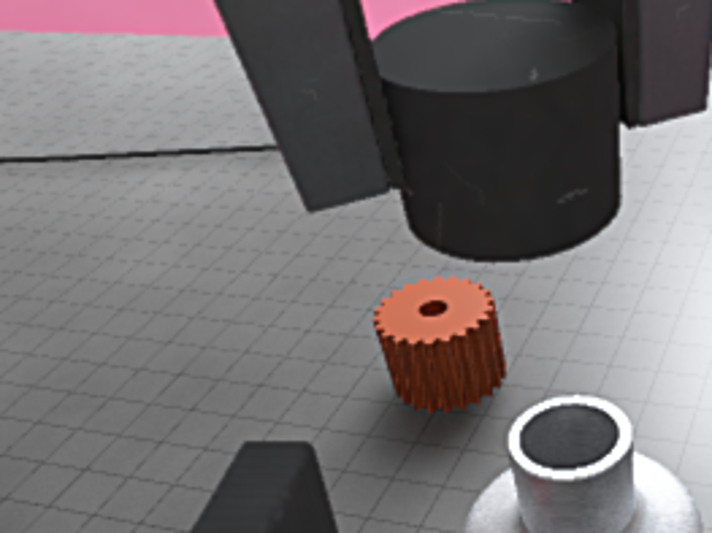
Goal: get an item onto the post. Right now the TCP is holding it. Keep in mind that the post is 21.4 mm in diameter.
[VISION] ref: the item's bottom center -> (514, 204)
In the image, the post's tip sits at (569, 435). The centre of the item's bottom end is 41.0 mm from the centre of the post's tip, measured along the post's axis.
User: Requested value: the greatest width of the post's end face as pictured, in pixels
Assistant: 121
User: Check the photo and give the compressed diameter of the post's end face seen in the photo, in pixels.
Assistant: 79
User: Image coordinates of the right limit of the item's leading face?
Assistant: (620, 192)
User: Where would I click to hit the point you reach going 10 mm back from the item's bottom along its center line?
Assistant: (503, 126)
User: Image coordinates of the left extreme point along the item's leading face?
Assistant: (407, 217)
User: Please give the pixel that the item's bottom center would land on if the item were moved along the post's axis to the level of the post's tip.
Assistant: (550, 441)
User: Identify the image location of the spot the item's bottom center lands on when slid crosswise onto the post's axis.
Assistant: (538, 198)
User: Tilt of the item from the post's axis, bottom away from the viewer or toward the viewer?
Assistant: Away
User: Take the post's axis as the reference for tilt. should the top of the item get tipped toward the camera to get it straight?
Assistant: no
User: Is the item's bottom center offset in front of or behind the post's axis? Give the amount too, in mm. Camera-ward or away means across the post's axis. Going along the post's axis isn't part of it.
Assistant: 0.9 mm in front
